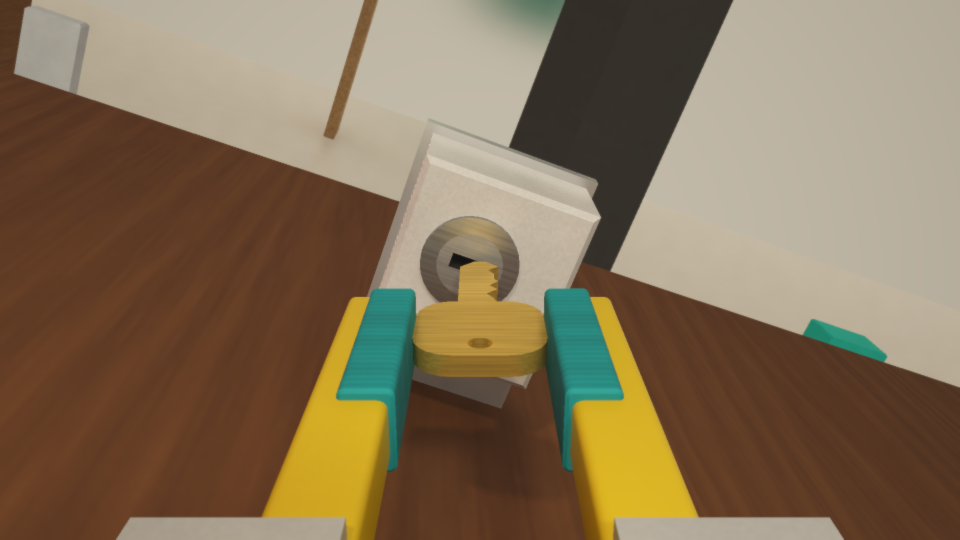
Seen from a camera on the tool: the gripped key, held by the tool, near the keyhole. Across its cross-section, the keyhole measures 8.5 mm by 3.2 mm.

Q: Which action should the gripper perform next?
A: Roll the gripped key 20° clockwise, as seen from its tail end. Move the gripped key 2.2 mm left. Then push it straight in.
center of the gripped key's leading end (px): [479, 268]
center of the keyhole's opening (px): [469, 265]
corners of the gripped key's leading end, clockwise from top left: [474, 261], [485, 261], [485, 274], [474, 274]
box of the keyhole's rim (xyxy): [448, 252, 491, 279]
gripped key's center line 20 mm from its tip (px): [479, 304]
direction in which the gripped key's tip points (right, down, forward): [0.00, -0.34, 0.94]
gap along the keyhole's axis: 1.8 mm
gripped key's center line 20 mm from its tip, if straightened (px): [479, 304]
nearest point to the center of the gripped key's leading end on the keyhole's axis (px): [469, 268]
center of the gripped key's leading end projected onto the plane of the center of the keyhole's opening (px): [479, 265]
